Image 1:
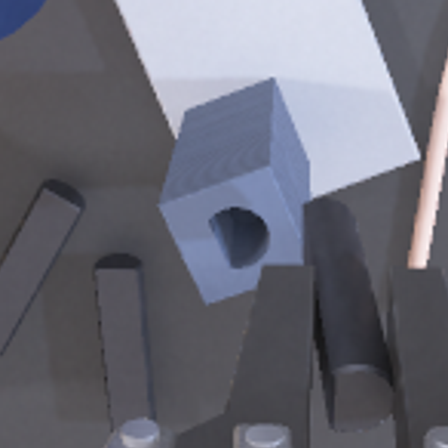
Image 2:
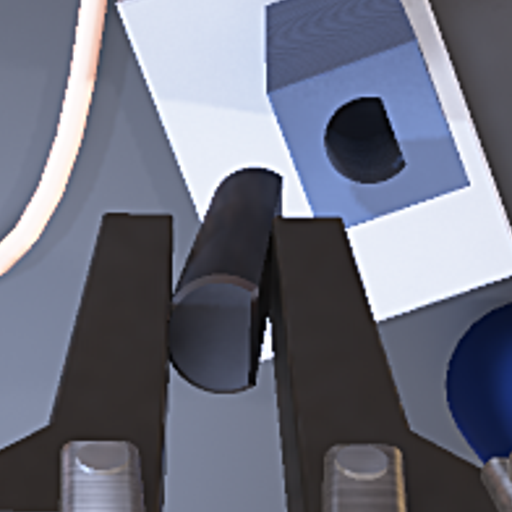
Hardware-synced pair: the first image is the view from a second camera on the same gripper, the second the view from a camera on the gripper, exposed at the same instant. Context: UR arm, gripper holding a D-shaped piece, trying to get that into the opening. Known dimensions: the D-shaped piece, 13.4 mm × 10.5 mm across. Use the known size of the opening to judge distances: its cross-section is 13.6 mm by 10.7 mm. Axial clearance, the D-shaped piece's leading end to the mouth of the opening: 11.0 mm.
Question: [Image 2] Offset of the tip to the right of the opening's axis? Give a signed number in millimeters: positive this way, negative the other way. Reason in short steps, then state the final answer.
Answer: Tip at (256, 211), opening at (369, 140)
Gap along the axis ≈ 11.0 mm
Pushed straight in, it lands at (256, 185)
Its miss has a component of 117.4 px to the left
Scale that way ≈ 6.61 px/mm
Offset = 117.4 / 6.61 = 17.8 mm
So: -17.8

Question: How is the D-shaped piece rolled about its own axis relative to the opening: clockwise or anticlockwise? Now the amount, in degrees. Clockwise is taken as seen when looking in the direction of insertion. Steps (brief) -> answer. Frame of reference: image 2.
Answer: Across its tip, its midline runs from (224, 209) to (287, 213)
Matched to the opening, that would run from (226, 221) to (285, 201)
So it's rolled about 22° clockwise
So: 22 degrees clockwise

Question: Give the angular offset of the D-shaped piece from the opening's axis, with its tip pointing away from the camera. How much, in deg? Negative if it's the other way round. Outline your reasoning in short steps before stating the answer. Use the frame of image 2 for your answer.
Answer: Tip at (256, 211)
50 mm back along its center line: (224, 326)
If it were straight, that would be at (255, 370)
The difference has a component of 45.3 px nearer to the camera
At about 8.51 px/mm, that's 45.3 / 8.51 = 5.3 mm
Its tail end leans asin(5.3 / 50) = 6° that way, so its tip points further from the camera
So: +6

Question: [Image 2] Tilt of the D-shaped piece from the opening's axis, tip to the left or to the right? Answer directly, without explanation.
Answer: Right

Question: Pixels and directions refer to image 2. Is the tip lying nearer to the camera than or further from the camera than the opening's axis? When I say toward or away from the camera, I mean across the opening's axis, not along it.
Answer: Further
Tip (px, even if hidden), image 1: (321, 227)
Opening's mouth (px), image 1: (236, 238)
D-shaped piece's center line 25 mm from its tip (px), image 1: (335, 299)
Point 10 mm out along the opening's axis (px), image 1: (234, 260)
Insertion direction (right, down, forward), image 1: [-0.04, -0.25, 0.97]
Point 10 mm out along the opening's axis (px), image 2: (374, 161)
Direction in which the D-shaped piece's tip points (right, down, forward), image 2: [0.10, -0.05, 0.99]
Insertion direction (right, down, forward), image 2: [0.03, -0.15, 0.99]
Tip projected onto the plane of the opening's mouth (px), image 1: (320, 204)

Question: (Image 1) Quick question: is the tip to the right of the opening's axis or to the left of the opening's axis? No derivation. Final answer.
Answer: Right

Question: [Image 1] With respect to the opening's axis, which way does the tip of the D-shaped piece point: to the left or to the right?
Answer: Left
